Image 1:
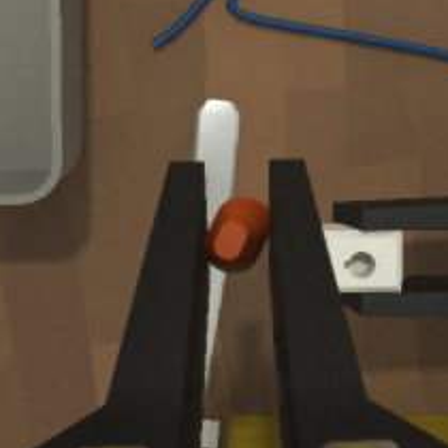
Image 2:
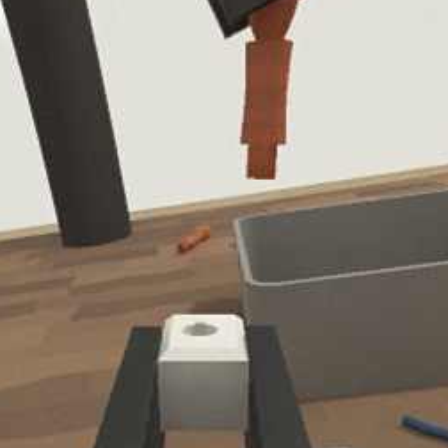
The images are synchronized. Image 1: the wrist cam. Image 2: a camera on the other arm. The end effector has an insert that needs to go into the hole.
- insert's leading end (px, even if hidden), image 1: (254, 221)
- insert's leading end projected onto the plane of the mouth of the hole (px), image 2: (258, 284)
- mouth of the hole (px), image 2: (199, 329)
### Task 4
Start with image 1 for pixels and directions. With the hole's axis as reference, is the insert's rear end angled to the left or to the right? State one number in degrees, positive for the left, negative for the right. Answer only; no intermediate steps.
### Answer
9
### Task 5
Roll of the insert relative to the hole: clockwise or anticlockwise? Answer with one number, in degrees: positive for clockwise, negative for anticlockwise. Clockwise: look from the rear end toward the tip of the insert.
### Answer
24
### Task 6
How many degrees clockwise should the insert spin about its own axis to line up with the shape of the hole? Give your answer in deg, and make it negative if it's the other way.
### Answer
-24
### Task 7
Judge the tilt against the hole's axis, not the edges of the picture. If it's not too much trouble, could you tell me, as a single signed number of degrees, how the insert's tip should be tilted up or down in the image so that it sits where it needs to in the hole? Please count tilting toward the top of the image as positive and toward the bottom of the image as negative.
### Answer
+3°
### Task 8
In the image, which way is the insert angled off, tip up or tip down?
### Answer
Tip down
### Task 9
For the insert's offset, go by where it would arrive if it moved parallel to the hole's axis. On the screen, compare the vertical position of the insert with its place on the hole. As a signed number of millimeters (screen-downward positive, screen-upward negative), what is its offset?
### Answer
-14.1 mm
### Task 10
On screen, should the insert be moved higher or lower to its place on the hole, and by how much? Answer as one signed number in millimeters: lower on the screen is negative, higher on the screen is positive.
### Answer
-14.1 mm
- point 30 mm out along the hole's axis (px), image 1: (395, 288)
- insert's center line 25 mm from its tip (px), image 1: (245, 228)
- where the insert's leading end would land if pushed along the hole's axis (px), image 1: (245, 211)
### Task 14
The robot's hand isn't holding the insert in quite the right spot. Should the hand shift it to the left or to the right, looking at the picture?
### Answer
It should shift it to the right.
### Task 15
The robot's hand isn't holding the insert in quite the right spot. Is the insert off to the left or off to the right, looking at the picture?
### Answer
It's off to the left.
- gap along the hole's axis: 24.9 mm
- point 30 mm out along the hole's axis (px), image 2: (197, 169)
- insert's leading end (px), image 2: (260, 178)
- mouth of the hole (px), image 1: (362, 265)
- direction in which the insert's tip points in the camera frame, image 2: [-0.04, 0.98, 0.19]
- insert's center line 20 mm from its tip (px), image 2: (266, 85)
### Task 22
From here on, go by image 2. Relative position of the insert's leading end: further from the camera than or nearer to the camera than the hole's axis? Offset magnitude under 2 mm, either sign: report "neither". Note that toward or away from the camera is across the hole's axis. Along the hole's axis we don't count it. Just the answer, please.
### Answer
further
